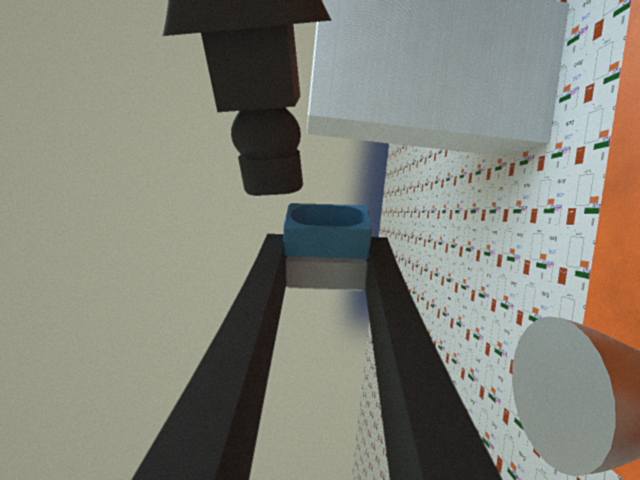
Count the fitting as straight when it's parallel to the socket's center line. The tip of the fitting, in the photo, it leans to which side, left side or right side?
right
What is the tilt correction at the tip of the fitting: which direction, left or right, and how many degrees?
Left, 6°
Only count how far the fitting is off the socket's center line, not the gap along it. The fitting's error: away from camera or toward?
Away from the camera.
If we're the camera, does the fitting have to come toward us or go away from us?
toward us
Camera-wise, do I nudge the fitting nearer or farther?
nearer
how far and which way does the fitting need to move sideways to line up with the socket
18 mm right
